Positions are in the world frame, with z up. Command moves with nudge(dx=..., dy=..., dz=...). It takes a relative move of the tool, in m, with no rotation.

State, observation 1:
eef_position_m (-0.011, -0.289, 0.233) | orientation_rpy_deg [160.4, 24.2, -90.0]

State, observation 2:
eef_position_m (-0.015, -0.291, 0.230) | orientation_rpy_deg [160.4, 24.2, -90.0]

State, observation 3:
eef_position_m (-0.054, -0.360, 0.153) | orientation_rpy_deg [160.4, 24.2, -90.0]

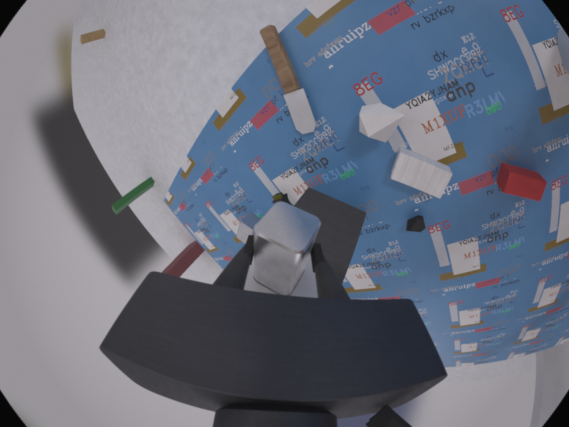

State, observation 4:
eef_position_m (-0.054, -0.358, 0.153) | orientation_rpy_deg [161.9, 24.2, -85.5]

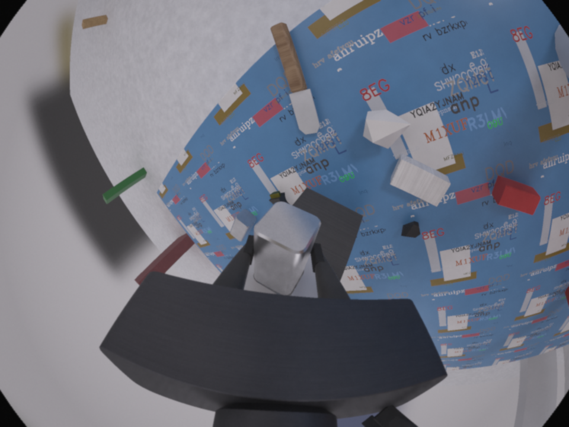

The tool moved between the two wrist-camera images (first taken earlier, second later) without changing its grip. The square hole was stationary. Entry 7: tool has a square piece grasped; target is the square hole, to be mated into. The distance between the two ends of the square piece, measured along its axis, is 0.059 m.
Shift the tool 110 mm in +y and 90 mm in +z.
nudge(dx=0.000, dy=0.110, dz=0.090)
